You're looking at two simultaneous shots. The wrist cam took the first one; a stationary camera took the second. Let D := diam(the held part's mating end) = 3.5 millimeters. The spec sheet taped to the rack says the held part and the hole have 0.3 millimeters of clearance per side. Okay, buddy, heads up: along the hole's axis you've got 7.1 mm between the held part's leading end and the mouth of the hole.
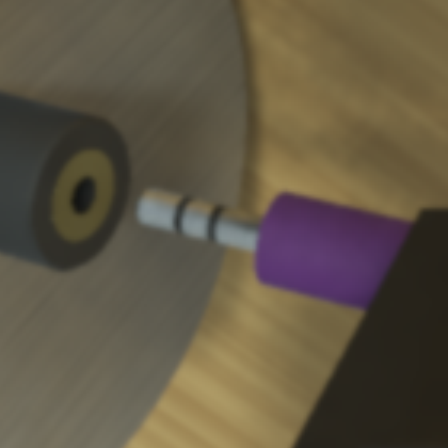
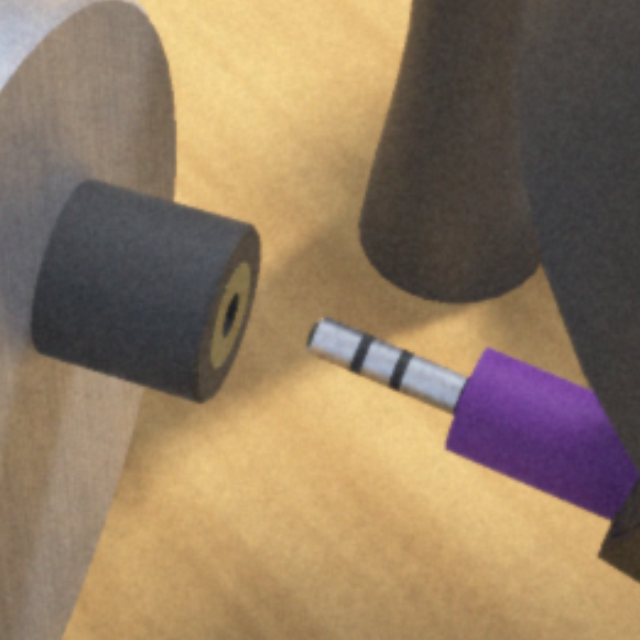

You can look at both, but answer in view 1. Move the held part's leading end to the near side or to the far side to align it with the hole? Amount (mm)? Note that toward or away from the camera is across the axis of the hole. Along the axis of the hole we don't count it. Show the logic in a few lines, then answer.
View 1: tip at [142, 204], hole at [83, 195]
View 2: tip at [312, 332], hole at [230, 315]
Let g be the gap along the axis, d the offset away from view 1's camera, and s the offset downward in view 1
s ≈ -0.7 mm
In view 1 it looks 5.5 mm out along the axis: 0.82 g + 0.58 d = 5.5
In view 2 it looks -0.5 mm across the axis (down is positive): 1.0 d + 0.06 s = -0.5
Solving: g = 7.0 mm, d = -0.5 mm
=> 0.5 mm to the far side
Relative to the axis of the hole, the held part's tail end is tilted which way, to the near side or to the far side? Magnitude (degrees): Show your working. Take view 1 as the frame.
Tip at [142, 204]
20 mm back along its center line: [334, 252]
If it were straight, that would be at [323, 256]
The difference has a component of 10.2 px to the far side
At about 4.46 px/mm, that's 10.2 / 4.46 = 2.3 mm
Its tail end leans asin(2.3 / 20) = 7° that way, so its tip points to the near side
=> 7° to the far side
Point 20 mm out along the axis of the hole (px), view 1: [258, 245]
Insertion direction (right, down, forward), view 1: [-0.92, -0.25, 0.31]
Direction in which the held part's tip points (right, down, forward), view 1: [-0.95, -0.23, 0.19]
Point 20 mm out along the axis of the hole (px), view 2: [457, 382]
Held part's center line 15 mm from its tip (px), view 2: [477, 403]
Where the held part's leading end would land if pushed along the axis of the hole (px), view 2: [233, 309]
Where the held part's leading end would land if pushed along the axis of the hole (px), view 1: [83, 187]
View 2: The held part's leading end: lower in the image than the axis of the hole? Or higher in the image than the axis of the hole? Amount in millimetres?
0.5 mm higher
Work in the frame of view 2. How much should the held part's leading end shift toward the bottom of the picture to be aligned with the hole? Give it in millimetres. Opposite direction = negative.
+0.5
